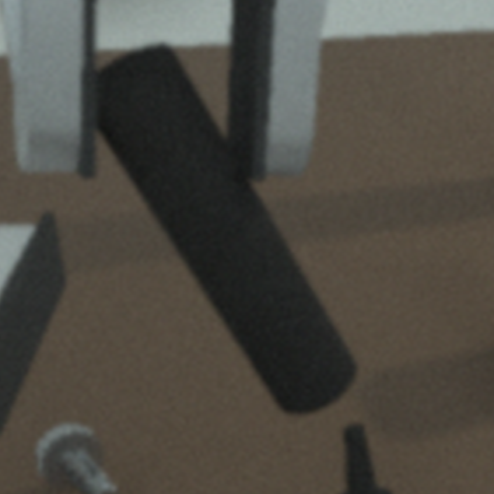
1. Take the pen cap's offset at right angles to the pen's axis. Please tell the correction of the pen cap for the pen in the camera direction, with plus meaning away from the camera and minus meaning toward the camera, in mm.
-6 mm
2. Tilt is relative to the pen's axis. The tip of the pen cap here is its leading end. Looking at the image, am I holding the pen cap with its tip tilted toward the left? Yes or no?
No
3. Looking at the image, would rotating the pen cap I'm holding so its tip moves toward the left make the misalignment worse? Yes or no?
No
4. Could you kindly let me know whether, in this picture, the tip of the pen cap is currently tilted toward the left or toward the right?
The tip is tilted toward the right.
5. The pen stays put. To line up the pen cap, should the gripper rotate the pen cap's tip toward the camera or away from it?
Rotate the tip 11° toward the camera.
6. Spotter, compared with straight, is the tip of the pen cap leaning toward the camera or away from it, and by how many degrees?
Away from the camera, 11°
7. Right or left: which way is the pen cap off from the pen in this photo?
It's off to the left.
